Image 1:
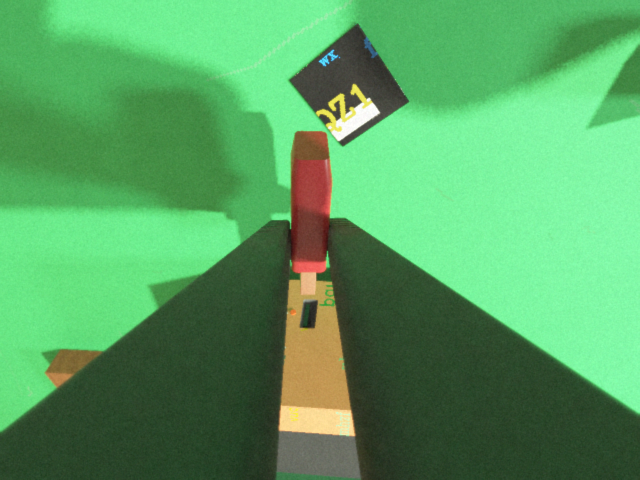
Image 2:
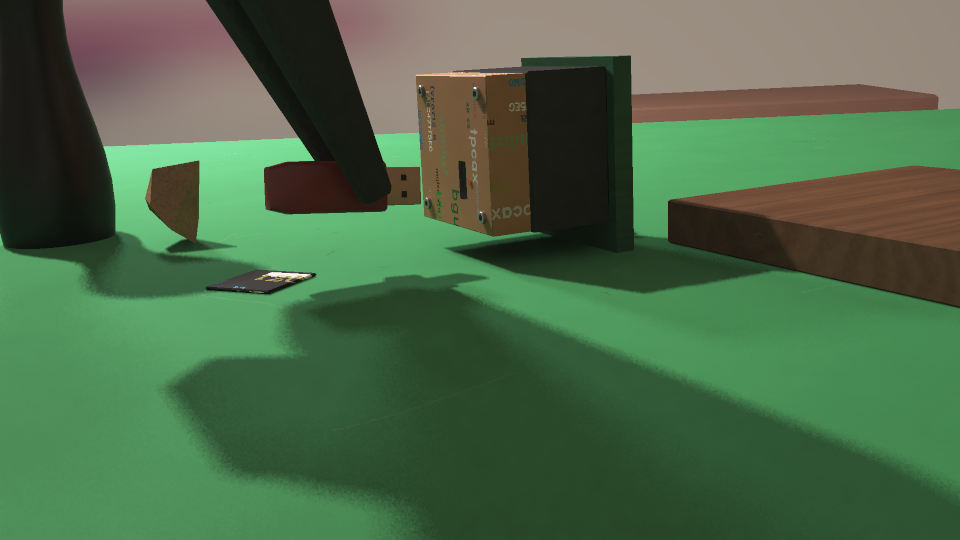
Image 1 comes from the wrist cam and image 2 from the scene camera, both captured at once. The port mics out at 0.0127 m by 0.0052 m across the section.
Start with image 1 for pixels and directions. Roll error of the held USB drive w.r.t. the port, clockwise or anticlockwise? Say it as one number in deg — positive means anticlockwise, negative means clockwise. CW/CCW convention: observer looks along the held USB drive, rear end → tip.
8

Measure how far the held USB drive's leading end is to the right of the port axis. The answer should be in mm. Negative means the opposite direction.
0.1

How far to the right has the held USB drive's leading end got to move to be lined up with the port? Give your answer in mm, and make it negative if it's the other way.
-0.1

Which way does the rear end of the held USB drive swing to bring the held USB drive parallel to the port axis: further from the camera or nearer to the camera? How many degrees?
5° further

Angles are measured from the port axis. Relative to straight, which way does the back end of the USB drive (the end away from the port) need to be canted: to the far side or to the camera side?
Far side

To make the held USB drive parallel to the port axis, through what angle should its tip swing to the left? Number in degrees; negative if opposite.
-3
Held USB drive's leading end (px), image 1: (307, 280)
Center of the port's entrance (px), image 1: (309, 313)
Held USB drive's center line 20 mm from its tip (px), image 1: (308, 233)
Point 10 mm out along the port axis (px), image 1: (307, 293)
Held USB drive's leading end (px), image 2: (418, 185)
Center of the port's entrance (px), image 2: (462, 180)
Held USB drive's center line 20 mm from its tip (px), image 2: (358, 186)
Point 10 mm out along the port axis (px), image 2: (435, 183)
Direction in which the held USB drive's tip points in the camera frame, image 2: [0.92, -0.05, 0.40]
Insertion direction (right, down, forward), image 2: [0.89, -0.14, 0.44]
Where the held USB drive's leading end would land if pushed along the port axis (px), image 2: (462, 180)
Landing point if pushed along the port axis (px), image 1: (309, 313)
